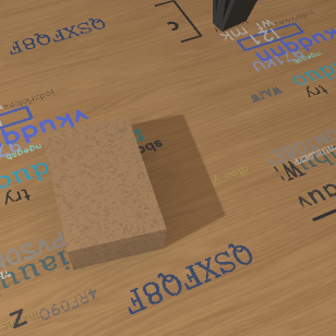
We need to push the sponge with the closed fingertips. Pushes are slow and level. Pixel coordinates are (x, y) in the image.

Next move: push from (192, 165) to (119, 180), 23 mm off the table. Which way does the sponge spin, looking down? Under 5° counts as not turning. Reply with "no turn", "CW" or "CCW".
no turn
